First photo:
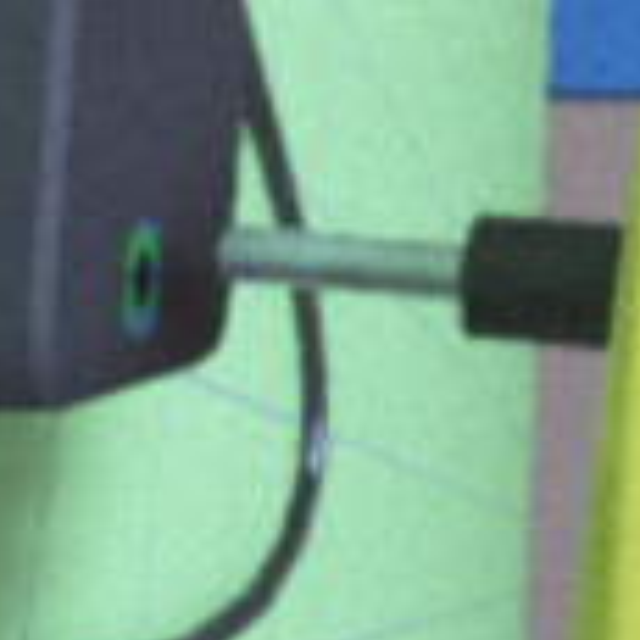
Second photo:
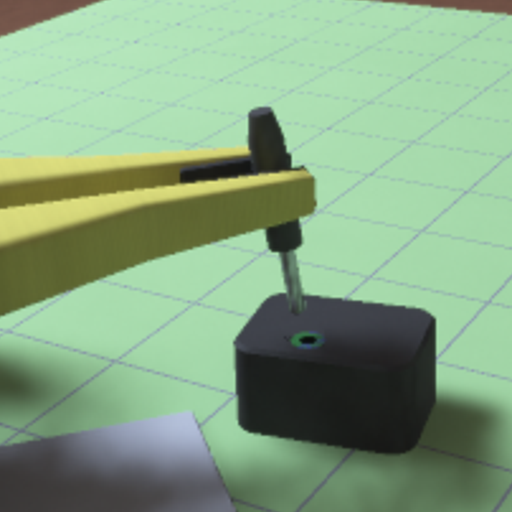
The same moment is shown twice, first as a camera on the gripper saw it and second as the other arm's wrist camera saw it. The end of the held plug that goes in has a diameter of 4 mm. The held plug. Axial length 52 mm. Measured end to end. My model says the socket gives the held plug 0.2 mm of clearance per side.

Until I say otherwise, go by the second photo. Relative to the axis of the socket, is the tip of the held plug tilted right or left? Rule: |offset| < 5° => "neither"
right
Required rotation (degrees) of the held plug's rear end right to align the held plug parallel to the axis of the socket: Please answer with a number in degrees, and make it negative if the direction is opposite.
8
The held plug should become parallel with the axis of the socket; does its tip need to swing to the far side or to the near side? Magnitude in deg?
near side, 1°
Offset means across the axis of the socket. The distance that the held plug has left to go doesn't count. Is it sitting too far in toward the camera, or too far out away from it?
Too far out away from it
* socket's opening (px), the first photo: (141, 279)
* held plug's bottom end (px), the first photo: (222, 252)
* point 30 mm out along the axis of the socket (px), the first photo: (562, 286)
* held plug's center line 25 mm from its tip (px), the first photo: (574, 283)
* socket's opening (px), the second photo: (308, 340)
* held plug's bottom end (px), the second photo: (298, 311)
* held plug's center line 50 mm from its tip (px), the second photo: (261, 118)
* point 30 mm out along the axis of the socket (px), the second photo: (304, 225)
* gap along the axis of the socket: 6.3 mm
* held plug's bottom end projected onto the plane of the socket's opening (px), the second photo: (298, 334)
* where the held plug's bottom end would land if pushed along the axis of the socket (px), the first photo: (130, 250)
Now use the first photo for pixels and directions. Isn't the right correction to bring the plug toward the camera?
No
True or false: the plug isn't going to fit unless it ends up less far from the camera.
False
